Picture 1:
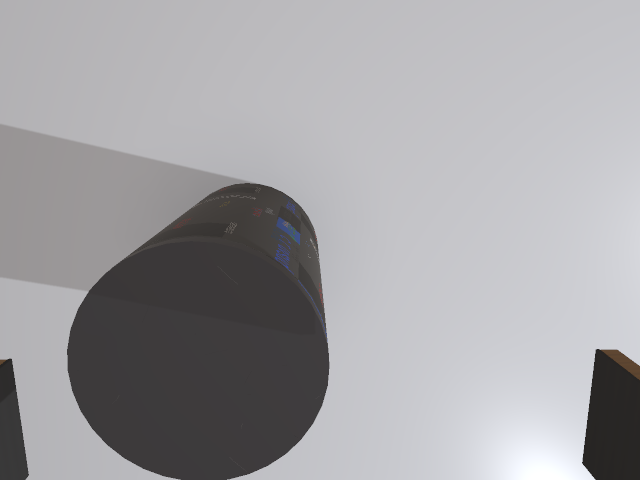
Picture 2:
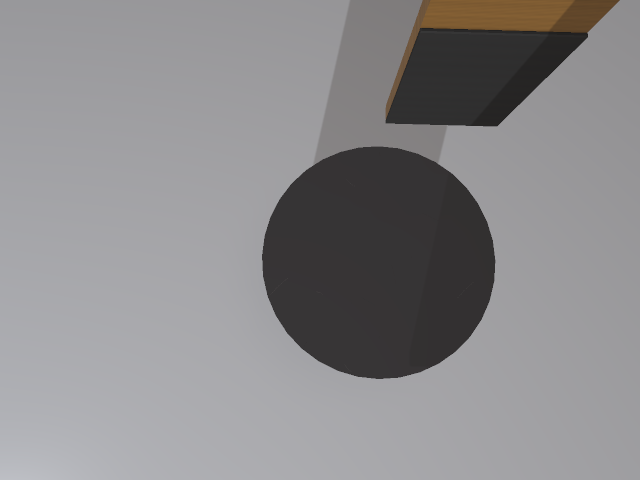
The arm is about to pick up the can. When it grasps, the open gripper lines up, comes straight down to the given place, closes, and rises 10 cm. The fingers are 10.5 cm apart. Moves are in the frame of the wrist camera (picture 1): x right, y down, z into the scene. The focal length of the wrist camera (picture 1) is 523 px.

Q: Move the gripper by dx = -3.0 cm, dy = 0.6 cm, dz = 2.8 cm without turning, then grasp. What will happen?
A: The fingers miss it, and close on air.
